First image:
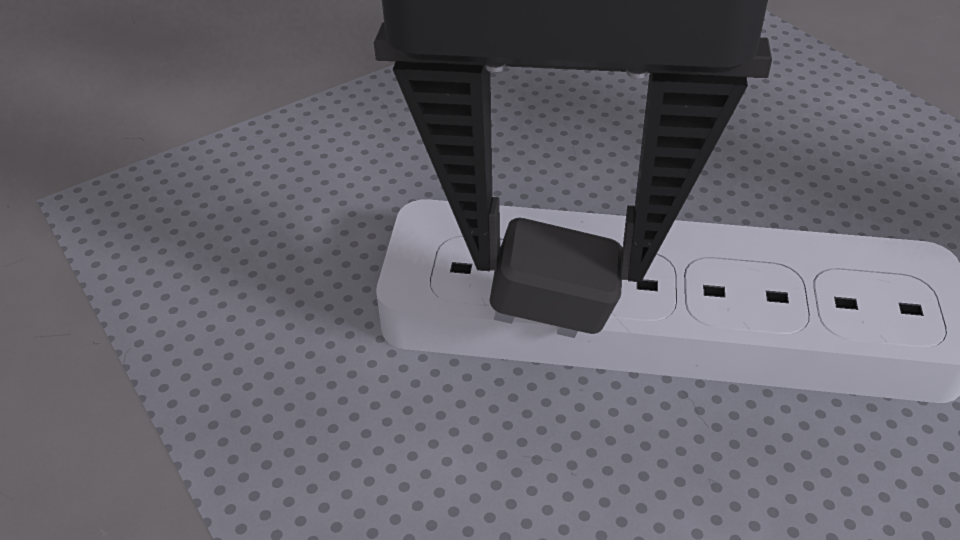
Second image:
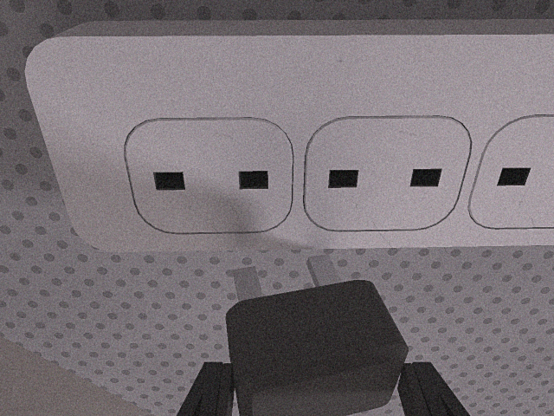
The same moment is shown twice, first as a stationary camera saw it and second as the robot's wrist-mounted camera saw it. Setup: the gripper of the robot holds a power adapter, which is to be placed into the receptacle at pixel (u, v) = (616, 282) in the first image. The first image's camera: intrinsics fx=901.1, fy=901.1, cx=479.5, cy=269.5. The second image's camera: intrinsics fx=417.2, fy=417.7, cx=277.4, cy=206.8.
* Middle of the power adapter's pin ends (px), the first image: (534, 325)
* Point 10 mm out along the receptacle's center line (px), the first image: (619, 262)
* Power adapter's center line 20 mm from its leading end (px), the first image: (549, 292)
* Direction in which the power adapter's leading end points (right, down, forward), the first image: [-0.18, 0.57, 0.80]
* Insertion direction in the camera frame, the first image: [0.01, 0.69, 0.72]
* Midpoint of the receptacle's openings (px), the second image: (384, 178)
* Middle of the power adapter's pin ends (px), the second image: (281, 265)
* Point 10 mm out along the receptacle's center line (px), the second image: (394, 197)
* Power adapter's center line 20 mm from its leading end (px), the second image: (300, 321)
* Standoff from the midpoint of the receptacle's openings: 3 mm
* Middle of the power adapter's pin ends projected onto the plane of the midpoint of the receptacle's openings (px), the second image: (281, 258)
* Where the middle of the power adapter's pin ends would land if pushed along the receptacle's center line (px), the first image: (534, 330)
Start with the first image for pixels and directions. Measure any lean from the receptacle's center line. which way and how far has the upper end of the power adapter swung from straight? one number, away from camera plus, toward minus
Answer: -6.3°
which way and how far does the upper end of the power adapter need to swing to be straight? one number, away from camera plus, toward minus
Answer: +6.3°
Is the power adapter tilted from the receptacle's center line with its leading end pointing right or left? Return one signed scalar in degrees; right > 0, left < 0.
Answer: -12.2
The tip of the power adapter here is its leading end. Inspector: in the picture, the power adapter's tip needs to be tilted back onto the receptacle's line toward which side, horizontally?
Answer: Right
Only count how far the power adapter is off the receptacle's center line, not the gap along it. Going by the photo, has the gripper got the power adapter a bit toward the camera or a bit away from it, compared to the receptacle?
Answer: A bit toward the camera, 27 mm.
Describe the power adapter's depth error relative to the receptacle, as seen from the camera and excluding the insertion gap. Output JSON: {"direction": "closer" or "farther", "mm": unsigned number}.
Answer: {"direction": "closer", "mm": 27}
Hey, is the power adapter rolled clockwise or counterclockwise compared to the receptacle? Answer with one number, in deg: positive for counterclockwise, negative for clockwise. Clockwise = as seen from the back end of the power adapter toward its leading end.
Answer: 0.0
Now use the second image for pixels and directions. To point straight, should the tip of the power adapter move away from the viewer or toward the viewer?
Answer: away
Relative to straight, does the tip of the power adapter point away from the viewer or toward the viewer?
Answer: toward
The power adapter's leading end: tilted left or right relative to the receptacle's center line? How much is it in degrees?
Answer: 10.1° left
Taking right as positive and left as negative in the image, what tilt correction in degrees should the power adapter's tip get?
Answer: 10.1°
